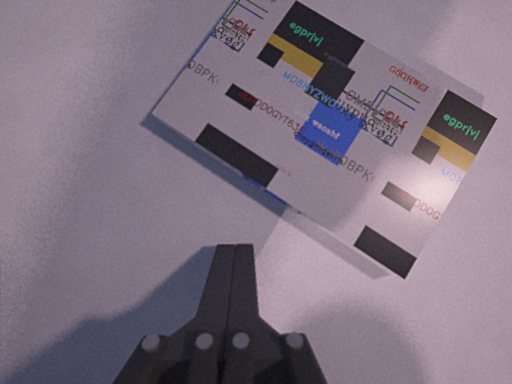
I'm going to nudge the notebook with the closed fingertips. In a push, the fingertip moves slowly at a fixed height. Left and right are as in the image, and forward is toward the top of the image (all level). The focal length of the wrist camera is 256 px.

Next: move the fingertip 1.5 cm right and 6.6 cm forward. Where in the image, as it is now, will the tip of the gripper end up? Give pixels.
(267, 122)

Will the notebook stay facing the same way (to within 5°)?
No.

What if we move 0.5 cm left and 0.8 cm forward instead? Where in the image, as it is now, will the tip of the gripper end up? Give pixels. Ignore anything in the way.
(226, 238)

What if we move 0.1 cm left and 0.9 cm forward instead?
(234, 237)

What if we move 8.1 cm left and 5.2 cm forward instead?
(73, 148)

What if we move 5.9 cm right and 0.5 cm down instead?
(357, 254)

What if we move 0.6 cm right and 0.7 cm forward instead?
(248, 240)
